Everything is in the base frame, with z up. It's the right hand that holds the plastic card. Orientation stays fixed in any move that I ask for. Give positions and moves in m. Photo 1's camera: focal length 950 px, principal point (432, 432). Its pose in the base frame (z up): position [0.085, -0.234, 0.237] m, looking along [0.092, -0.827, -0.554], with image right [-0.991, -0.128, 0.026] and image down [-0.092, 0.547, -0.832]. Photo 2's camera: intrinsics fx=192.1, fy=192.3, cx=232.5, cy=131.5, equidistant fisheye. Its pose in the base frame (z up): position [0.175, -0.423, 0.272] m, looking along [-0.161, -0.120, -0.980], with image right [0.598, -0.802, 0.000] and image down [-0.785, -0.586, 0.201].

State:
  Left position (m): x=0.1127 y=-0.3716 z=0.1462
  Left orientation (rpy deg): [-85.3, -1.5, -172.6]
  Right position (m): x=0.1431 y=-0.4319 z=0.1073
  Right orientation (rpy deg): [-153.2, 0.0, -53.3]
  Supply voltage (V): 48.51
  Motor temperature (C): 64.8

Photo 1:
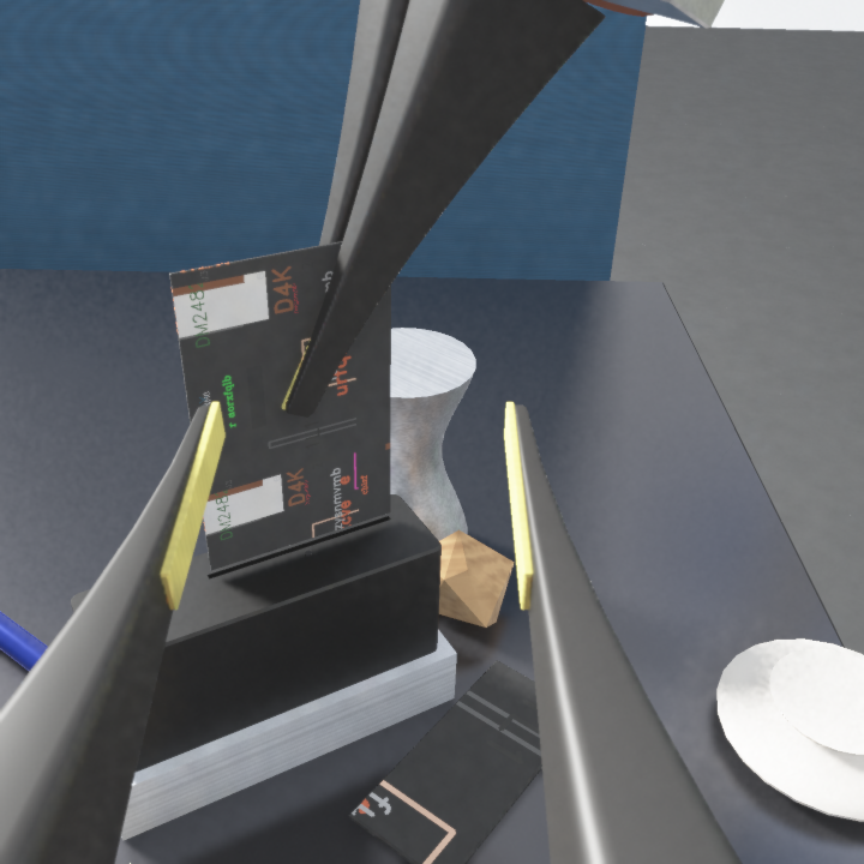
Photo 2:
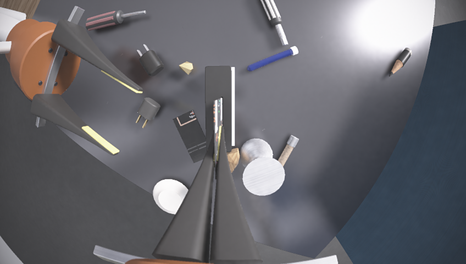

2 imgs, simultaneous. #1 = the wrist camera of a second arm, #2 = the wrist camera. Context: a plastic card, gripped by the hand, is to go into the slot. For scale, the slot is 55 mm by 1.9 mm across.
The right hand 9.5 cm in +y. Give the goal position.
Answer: x=0.1431 y=-0.3369 z=0.1073
